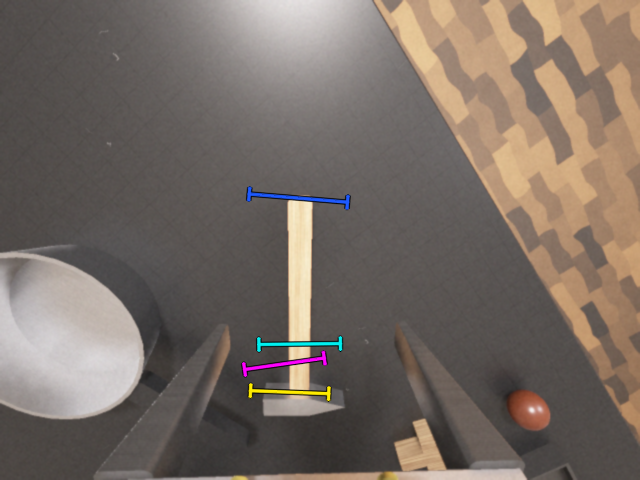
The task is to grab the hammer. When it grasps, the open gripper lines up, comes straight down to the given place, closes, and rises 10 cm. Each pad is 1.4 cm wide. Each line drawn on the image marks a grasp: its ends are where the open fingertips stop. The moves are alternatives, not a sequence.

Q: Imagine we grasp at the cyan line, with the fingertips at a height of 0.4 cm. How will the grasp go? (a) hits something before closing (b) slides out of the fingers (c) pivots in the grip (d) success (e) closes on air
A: d

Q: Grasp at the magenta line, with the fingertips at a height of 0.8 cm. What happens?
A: It's held firmly, and lifts cleanly.
